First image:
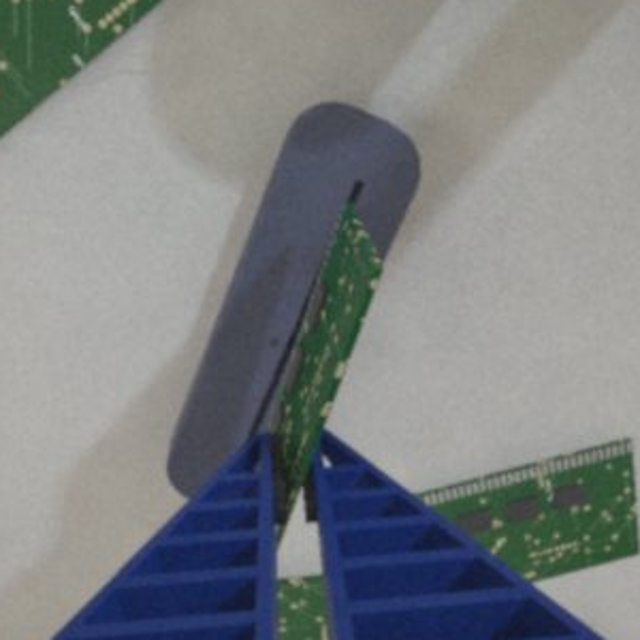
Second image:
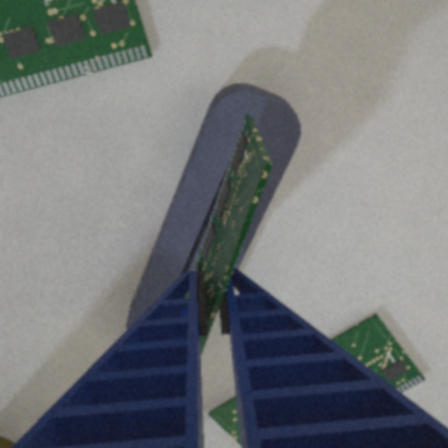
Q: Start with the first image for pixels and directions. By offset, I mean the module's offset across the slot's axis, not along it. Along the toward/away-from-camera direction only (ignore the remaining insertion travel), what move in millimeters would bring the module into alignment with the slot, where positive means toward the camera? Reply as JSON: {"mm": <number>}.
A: {"mm": 3}

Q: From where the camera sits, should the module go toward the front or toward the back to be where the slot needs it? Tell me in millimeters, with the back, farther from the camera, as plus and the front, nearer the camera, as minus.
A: -3 mm

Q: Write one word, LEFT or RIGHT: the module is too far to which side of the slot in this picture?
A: LEFT

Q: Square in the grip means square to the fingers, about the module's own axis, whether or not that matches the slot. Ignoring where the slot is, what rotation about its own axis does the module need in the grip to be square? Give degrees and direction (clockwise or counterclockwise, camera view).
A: 21° counterclockwise

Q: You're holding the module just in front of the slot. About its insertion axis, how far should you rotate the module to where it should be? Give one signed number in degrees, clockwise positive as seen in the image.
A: +4°

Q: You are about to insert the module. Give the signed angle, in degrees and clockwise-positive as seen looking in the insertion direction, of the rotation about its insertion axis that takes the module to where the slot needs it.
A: +4°

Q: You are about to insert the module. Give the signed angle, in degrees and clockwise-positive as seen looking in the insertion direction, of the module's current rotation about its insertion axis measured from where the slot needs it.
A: -4°
